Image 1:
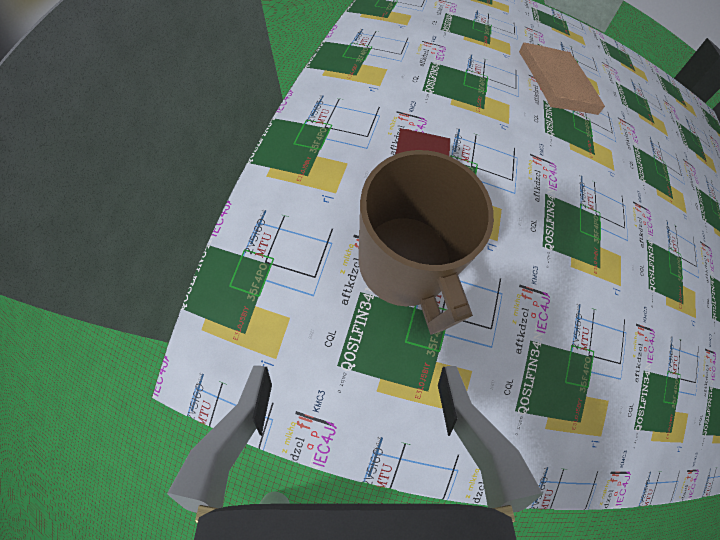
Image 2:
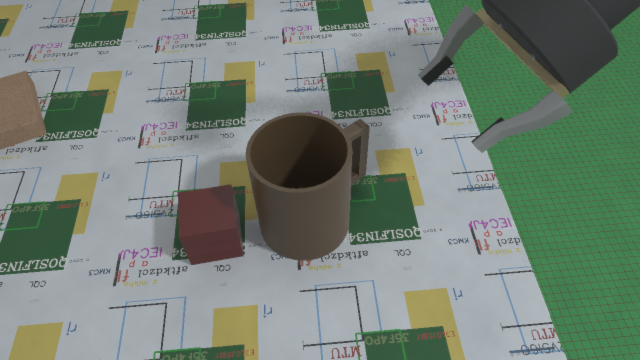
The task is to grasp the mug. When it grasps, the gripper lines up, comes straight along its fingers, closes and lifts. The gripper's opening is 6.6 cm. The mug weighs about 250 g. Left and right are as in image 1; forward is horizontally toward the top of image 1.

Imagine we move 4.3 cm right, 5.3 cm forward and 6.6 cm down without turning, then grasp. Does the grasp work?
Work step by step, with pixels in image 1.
Open fingertips: (372, 288) and (476, 287)
Their height above the table: 7.5 cm
Way in: clear.
The fingers overlap it by 2.2 cm from their tips.
Width at the pads: 1.2 cm
Once gripped, the pads press on it head-on.
Weight: about 250 g
Center of mass: (416, 248)
The pads can hold that.
Answer: Yes

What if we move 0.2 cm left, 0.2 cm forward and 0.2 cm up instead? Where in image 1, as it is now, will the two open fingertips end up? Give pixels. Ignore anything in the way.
(264, 369) and (436, 370)

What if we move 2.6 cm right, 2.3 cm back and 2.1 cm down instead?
(338, 428) and (482, 421)

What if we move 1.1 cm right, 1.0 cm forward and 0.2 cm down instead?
(299, 351) and (464, 349)

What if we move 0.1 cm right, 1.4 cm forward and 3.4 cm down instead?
(289, 347) and (424, 348)

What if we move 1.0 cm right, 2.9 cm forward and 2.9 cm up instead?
(282, 284) and (487, 284)

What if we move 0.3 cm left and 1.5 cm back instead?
(260, 412) and (431, 413)

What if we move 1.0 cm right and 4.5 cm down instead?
(310, 375) and (437, 374)

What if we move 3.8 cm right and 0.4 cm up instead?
(369, 378) and (531, 368)
